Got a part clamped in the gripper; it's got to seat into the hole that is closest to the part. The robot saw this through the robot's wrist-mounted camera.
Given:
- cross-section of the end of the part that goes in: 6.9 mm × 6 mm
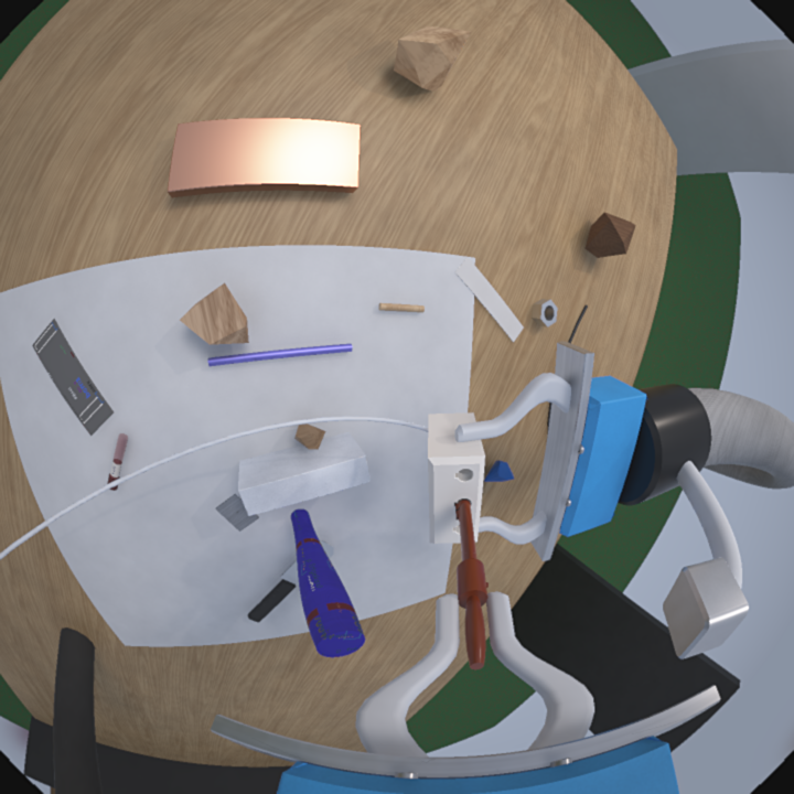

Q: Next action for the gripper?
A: It's lined up and straight, so guide it straight in.

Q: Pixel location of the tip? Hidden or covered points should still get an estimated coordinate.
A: (463, 504)

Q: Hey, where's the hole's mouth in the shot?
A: (463, 504)

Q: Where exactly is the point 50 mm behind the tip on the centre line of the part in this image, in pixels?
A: (472, 597)

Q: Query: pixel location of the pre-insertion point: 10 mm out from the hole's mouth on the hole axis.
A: (465, 519)

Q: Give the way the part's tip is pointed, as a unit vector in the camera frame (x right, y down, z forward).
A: [0.09, -0.38, 0.92]

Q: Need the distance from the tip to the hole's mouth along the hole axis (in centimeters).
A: 0.02 cm

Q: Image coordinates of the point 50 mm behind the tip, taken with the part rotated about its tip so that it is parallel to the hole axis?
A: (472, 597)

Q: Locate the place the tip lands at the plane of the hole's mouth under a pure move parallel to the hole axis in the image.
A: (463, 504)

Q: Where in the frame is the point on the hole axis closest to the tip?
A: (463, 504)
